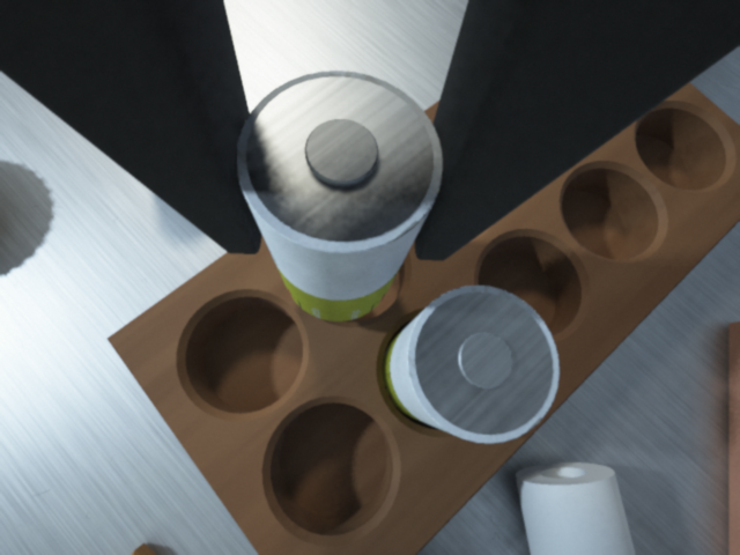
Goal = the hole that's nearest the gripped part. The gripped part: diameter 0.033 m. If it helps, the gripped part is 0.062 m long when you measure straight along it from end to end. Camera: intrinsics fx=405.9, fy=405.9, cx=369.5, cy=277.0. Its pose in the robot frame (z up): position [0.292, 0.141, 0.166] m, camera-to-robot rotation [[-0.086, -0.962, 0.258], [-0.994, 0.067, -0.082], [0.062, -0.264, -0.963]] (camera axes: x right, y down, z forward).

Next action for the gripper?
Shift the gripped part 4 mm to the right and 3 mm away from the viewer. Then push it straight in.
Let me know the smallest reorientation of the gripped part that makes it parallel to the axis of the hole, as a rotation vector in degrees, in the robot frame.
[-1, 0, 0]
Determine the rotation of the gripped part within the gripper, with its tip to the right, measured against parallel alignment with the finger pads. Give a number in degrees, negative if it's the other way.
0
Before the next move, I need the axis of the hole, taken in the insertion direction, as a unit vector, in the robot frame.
[0.00, 0.00, -1.00]
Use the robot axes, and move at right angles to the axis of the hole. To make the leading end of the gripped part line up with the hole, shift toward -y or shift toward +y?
-y
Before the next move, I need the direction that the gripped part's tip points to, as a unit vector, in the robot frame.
[-0.01, 0.02, -1.00]
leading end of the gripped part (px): (338, 267)
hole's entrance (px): (351, 267)
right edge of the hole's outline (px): (405, 267)
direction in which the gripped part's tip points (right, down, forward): [-0.08, 0.27, 0.96]
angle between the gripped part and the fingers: 9°
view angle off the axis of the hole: 17°
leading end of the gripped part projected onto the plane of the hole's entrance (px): (338, 275)
